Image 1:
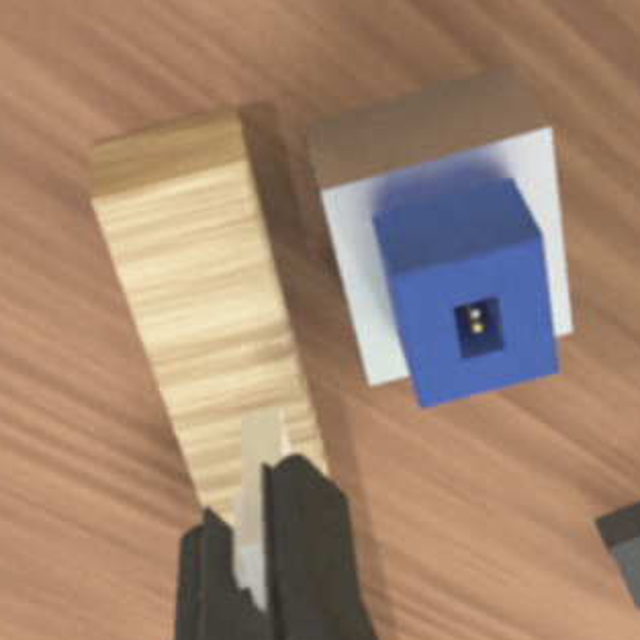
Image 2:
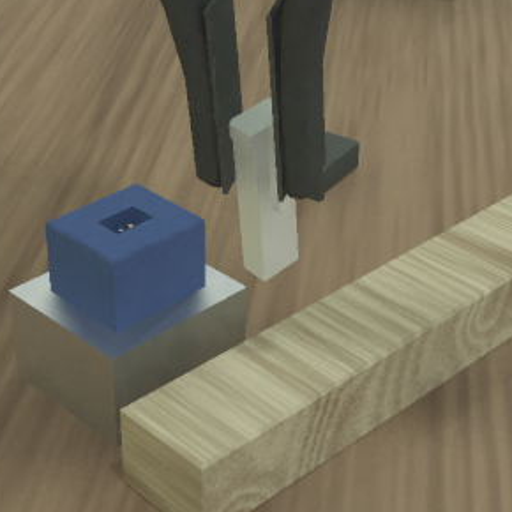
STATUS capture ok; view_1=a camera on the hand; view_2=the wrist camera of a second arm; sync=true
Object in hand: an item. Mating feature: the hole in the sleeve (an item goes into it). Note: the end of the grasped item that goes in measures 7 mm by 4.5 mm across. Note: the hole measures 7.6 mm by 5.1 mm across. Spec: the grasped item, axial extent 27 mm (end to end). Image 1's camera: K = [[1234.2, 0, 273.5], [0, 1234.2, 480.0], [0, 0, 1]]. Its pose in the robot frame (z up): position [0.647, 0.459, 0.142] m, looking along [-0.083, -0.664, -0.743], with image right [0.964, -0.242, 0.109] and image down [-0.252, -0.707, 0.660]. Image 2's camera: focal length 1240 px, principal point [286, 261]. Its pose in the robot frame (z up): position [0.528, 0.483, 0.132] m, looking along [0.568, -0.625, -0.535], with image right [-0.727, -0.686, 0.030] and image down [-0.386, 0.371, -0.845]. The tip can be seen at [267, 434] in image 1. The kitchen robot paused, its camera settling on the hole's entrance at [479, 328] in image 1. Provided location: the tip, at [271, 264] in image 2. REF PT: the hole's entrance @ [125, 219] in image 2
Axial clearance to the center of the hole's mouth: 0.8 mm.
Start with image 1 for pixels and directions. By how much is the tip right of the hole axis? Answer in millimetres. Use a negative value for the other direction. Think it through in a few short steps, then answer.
Tip at [267, 434], hole at [479, 328]
Gap along the axis ≈ 0.8 mm
Pushed straight in, it lands at [266, 430]
Its miss has a component of 232.3 px left
Scale that way ≈ 8.78 px/mm
Offset = 232.3 / 8.78 = 26.5 mm
Answer: -26.5

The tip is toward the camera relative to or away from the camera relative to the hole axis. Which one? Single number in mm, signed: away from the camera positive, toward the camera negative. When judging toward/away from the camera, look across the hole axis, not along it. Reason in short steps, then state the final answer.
Image 1: tip at [267, 434], hole at [479, 328]
Image 2: tip at [271, 264], hole at [125, 219]
Let g be the gap along the axis, d the offset away from image 1's camera, and s the offset to the right in image 1
s ≈ -26.5 mm
In image 1 it looks 1.8 mm out along the axis: 0.61 g + 0.78 d + 0.12 s = 1.8
In image 2 it looks -7.7 mm out along the axis: 0.86 g + 0.33 d + 0.39 s = -7.7
Solving: g = 0.9 mm, d = 5.7 mm
Answer: 5.7

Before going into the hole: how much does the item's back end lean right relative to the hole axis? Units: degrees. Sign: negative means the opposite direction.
-2

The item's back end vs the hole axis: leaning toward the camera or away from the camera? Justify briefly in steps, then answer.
Tip at [267, 434]
10 mm back along its center line: [269, 481]
If it were straight, that would be at [276, 491]
The difference has a component of 10.9 px toward the camera
At about 6.77 px/mm, that's 10.9 / 6.77 = 1.6 mm
Its back end leans asin(1.6 / 10) = 9° that way, so its tip points away from the camera
Answer: Toward

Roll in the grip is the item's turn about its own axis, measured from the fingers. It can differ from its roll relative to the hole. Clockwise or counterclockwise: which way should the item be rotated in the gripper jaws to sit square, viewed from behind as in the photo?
Counterclockwise

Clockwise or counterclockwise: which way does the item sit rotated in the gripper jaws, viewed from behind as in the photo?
Clockwise

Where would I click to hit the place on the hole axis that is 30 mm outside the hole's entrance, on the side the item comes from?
[553, 510]

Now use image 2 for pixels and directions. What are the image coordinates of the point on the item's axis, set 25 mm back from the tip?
[261, 127]

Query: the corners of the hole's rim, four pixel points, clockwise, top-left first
[96, 222], [133, 206], [153, 217], [117, 234]

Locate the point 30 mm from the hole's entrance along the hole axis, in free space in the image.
[117, 43]

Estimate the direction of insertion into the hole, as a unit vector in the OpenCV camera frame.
[-0.03, 0.84, 0.53]

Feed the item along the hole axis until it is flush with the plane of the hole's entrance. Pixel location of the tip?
[271, 269]
